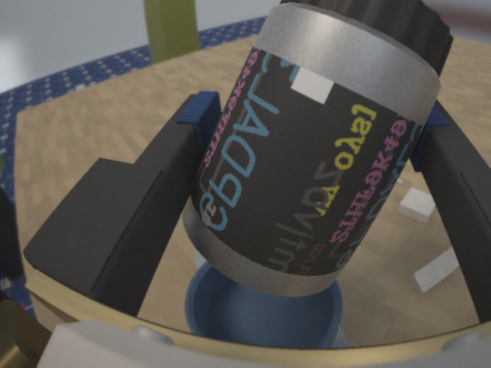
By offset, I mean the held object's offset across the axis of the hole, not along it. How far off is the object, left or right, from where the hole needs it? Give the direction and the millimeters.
6 mm right

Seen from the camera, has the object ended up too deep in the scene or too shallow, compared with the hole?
Too deep

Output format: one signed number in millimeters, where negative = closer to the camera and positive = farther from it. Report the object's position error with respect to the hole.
4

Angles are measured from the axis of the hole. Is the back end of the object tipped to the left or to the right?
right

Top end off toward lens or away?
away
